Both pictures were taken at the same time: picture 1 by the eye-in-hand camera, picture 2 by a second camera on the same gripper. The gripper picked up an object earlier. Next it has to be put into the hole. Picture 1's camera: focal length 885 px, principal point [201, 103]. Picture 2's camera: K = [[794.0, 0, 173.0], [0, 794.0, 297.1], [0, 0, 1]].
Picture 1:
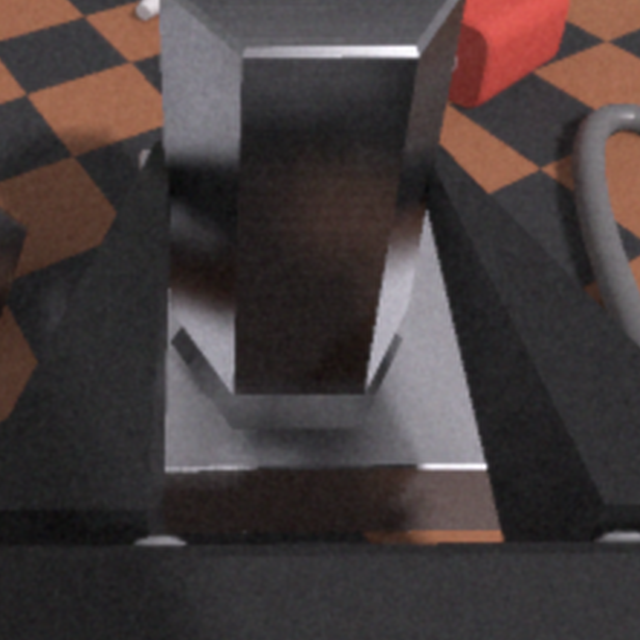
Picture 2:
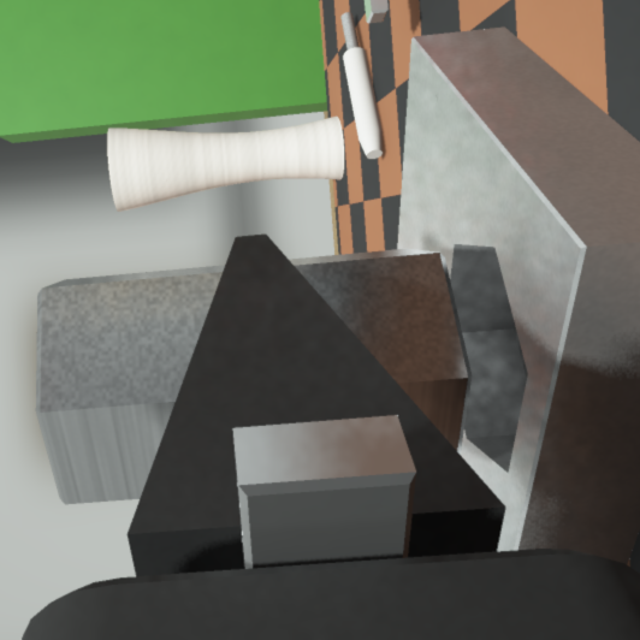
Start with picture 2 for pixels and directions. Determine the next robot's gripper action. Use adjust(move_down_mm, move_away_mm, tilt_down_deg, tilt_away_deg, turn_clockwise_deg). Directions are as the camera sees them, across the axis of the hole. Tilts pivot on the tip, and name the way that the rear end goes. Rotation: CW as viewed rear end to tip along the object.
adjust(0.1, 0.0, 0, 0, 0)
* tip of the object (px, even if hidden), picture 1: [288, 311]
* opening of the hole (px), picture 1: [286, 340]
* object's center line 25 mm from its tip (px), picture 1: [297, 192]
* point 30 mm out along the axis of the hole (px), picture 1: [296, 203]
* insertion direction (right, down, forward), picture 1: [0.01, 0.82, 0.57]
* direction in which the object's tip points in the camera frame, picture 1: [0.01, 0.82, 0.58]
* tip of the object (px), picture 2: [434, 354]
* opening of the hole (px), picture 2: [479, 351]
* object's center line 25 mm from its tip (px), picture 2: [273, 367]
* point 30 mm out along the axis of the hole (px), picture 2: [286, 367]
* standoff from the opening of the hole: 6.9 mm
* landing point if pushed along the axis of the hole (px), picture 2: [479, 350]
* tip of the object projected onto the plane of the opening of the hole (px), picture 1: [286, 340]

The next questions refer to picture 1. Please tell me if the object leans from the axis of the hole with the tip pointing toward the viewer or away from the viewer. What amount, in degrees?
away, 0.2 degrees
